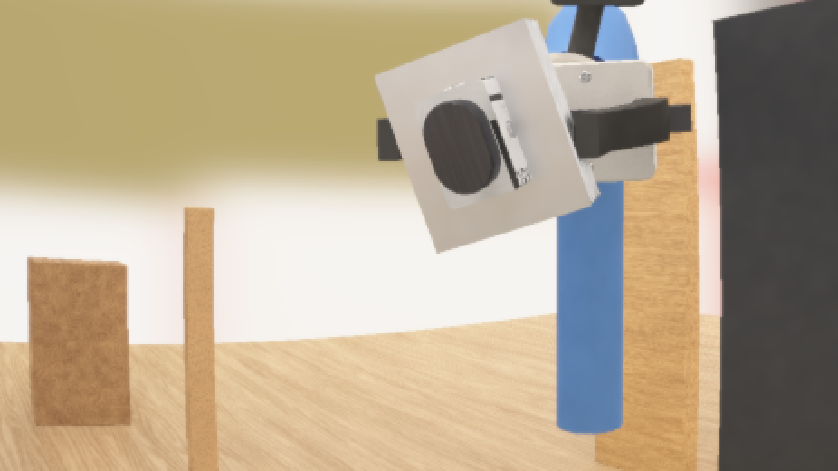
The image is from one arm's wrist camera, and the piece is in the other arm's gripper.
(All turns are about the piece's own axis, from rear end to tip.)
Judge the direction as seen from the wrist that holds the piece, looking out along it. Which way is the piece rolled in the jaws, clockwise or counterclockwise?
Clockwise

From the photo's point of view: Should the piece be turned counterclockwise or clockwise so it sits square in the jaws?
Clockwise

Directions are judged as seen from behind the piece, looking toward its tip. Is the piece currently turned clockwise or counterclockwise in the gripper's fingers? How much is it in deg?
Clockwise, 18 deg
